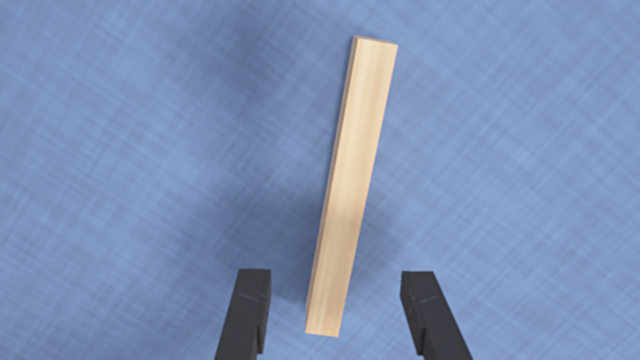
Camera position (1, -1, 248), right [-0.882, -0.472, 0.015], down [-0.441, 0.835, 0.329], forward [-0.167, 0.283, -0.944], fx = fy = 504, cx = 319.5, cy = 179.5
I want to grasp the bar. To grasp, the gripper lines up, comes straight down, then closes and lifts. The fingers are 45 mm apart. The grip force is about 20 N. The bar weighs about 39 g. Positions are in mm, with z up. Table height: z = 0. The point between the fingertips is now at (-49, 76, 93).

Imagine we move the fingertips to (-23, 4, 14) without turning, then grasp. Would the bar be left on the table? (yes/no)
no

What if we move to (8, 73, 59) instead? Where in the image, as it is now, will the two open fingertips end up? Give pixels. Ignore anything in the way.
(149, 169) and (264, 171)

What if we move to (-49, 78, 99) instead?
(268, 294) and (400, 295)

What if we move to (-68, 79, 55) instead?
(314, 258) and (419, 260)

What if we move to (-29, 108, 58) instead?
(202, 277) and (308, 279)

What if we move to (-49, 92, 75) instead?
(256, 289) and (371, 290)

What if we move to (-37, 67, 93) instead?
(251, 246) and (383, 248)

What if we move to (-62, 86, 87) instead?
(290, 308) and (411, 310)

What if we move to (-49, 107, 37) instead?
(251, 271) and (346, 273)
